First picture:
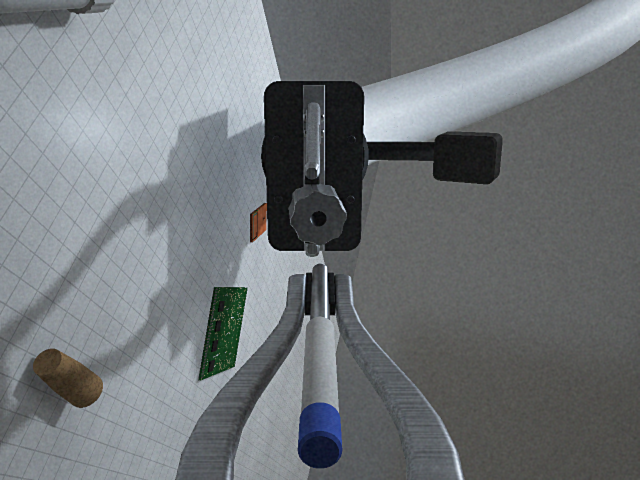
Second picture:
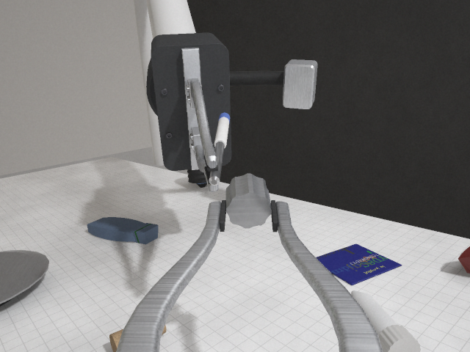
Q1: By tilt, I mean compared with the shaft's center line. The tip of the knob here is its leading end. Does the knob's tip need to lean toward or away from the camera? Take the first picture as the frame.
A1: It needs to lean toward the camera.
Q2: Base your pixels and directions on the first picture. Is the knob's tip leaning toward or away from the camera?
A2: It's leaning away from the camera.
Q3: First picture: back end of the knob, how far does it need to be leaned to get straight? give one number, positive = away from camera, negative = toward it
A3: +3°
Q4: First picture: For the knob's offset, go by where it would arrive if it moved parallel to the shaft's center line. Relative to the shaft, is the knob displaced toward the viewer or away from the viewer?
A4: Toward the viewer
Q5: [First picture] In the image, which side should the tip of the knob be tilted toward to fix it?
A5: Left
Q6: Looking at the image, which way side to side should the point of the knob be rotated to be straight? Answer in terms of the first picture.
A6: Left
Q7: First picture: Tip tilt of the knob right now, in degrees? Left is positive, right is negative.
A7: -5°
